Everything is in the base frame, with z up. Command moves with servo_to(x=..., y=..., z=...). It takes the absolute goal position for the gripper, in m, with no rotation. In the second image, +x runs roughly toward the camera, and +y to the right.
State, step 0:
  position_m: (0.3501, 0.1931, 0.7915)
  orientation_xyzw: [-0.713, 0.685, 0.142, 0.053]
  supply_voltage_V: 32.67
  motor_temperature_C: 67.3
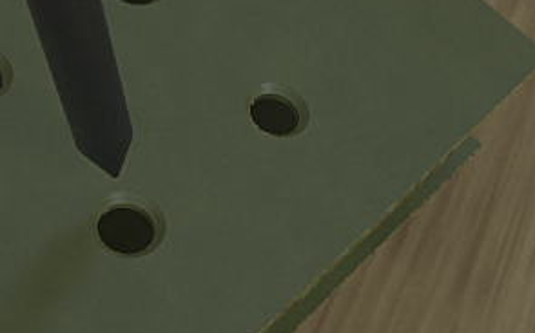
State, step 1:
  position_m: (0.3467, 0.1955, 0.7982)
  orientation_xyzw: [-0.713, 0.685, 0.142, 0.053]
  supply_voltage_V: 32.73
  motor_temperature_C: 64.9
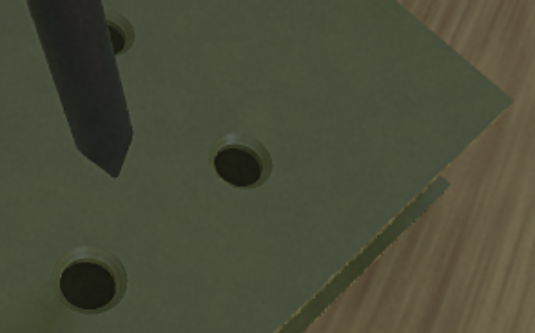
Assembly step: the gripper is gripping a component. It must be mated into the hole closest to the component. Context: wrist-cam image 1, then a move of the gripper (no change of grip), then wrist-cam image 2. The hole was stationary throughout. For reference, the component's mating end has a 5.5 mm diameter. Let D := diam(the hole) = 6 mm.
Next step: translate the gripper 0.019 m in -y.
servo_to(x=0.3467, y=0.1765, z=0.7982)

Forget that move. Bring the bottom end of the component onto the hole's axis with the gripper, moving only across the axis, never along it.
servo_to(x=0.3531, y=0.1956, z=0.7982)
